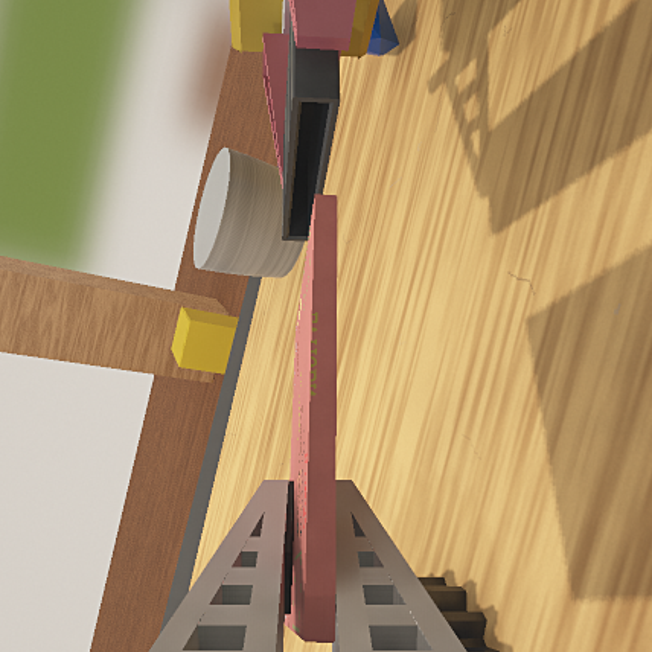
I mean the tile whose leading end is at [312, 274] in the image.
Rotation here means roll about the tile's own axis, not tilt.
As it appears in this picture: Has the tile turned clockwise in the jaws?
yes

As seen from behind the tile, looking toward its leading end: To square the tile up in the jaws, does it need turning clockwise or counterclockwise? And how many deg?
4 degrees counterclockwise

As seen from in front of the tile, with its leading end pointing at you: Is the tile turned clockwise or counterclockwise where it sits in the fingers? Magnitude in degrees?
4 degrees counterclockwise

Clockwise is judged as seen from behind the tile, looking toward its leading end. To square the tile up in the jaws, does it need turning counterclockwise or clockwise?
counterclockwise
